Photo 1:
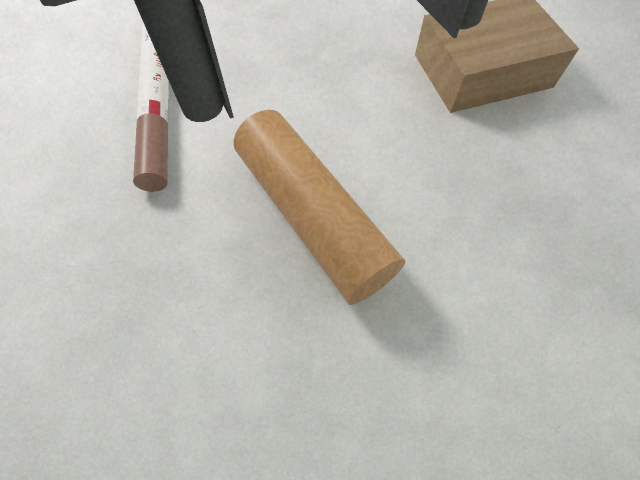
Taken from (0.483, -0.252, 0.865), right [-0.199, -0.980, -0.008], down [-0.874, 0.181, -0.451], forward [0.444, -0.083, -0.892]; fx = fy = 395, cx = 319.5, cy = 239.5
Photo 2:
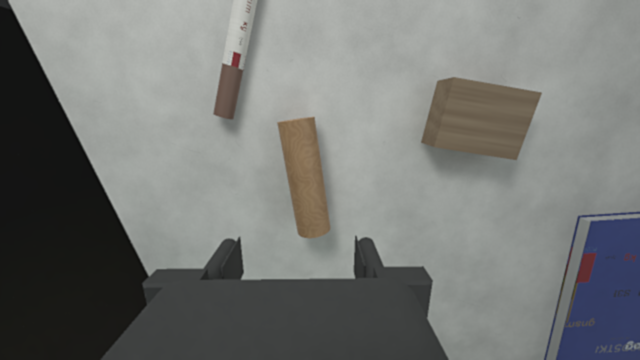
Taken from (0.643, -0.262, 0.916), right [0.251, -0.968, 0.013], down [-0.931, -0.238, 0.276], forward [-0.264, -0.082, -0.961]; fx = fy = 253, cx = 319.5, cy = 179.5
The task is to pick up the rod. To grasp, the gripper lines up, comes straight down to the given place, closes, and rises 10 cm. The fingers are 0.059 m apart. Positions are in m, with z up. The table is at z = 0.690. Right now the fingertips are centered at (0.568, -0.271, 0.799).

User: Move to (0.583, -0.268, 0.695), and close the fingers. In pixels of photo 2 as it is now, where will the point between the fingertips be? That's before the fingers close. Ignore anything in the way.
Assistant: (306, 175)

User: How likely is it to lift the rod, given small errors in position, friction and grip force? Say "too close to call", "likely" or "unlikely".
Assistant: likely

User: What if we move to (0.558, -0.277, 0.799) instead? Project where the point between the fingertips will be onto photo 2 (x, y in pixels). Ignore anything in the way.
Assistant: (304, 271)

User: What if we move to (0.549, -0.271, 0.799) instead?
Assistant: (290, 283)

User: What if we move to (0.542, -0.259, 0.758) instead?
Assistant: (276, 249)
